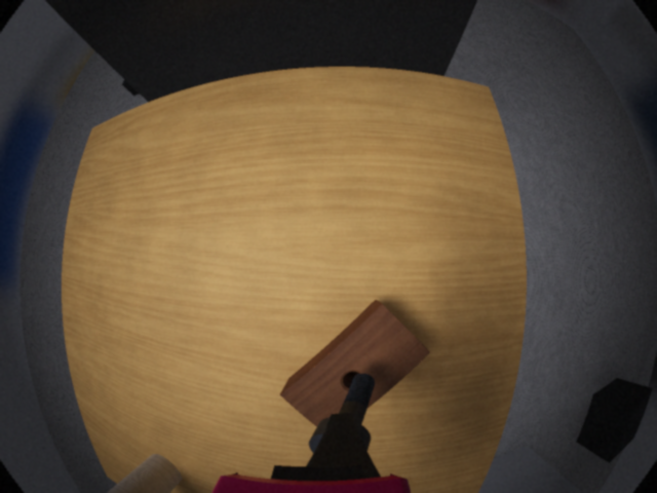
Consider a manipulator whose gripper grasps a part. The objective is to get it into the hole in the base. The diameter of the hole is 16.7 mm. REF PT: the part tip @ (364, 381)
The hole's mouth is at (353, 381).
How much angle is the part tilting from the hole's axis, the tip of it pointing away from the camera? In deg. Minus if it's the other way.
-12

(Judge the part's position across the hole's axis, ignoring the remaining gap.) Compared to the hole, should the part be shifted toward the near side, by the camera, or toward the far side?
Toward the far side, 8.6 mm.

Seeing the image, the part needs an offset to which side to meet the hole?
The left

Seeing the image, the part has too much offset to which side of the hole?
The right

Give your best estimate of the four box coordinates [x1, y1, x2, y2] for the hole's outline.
[342, 372, 363, 390]

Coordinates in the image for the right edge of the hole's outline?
(363, 379)

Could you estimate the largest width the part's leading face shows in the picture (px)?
20

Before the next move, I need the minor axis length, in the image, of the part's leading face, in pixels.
15

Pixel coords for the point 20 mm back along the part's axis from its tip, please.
(357, 398)

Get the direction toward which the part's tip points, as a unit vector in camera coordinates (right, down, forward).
[0.33, -0.13, 0.93]

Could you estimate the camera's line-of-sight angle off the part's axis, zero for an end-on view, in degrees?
40

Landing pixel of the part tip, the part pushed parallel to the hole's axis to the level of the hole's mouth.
(362, 370)
